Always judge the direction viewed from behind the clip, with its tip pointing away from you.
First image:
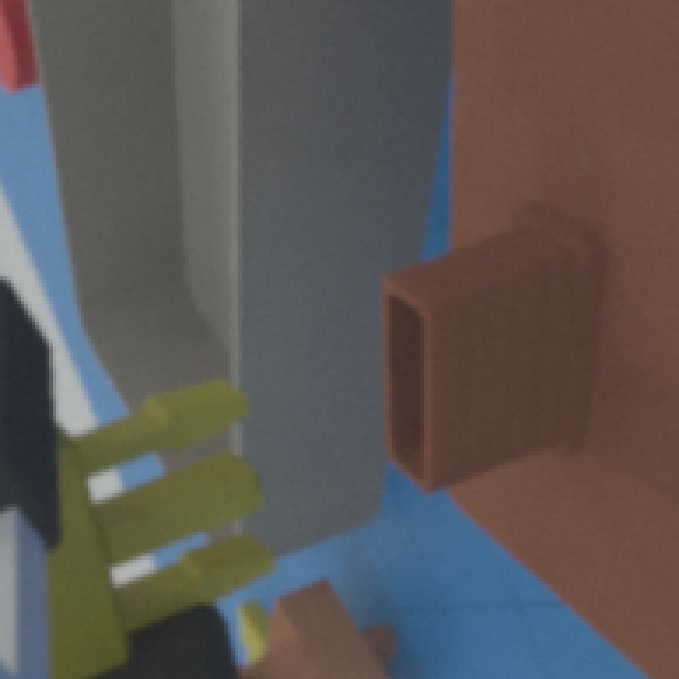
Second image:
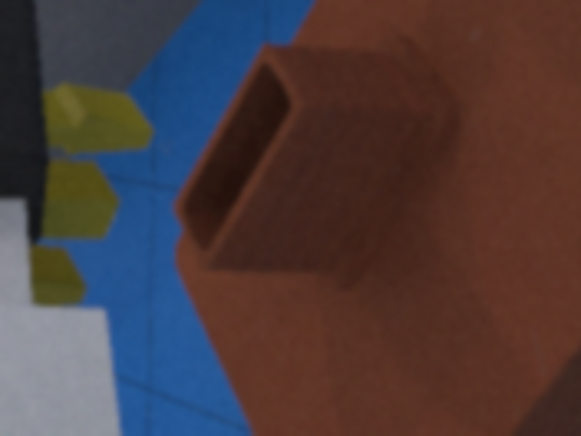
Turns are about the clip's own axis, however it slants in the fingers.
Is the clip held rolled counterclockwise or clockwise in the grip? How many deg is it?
counterclockwise, 1°
